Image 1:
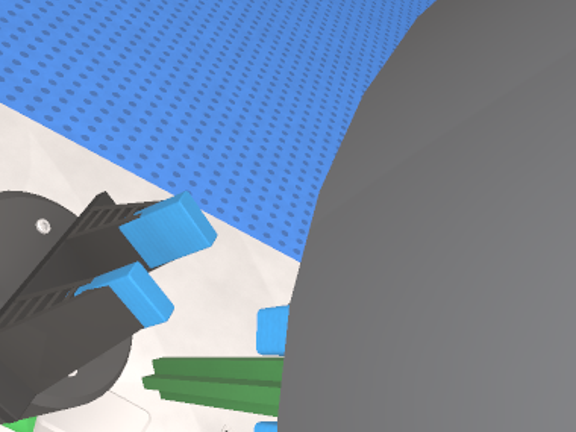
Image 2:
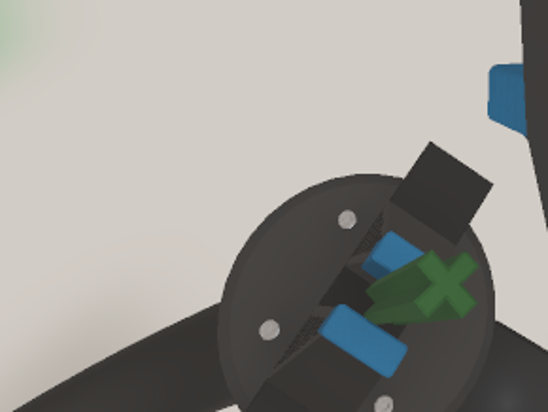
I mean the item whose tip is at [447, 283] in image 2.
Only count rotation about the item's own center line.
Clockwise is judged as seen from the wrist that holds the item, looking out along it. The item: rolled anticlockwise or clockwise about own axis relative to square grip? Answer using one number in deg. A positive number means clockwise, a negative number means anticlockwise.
-15
